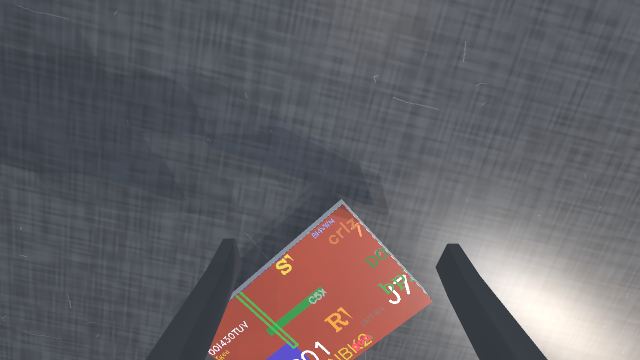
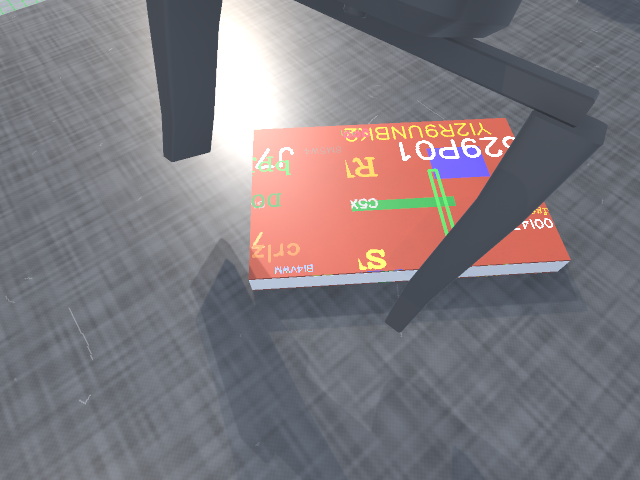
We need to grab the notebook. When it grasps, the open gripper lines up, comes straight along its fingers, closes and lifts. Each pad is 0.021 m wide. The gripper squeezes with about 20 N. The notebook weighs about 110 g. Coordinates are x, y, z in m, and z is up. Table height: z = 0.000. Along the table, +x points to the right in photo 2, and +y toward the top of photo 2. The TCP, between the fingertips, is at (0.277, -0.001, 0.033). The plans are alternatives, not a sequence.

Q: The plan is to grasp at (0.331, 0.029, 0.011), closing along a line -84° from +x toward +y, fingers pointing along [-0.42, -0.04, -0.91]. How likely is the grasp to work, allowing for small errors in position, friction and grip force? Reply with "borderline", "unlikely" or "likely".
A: likely

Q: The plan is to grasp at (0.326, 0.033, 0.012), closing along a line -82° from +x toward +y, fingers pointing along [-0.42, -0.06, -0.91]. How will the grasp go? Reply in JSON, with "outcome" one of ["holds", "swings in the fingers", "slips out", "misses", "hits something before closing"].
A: {"outcome": "holds"}

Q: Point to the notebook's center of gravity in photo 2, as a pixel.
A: (392, 195)
